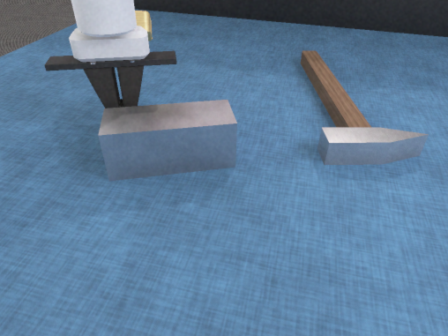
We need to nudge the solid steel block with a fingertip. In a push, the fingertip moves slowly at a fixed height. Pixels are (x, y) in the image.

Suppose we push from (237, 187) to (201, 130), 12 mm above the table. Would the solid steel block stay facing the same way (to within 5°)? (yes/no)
no

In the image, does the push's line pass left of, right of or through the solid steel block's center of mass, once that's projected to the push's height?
Right of it

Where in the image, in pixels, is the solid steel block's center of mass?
(171, 138)

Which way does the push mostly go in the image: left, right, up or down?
up
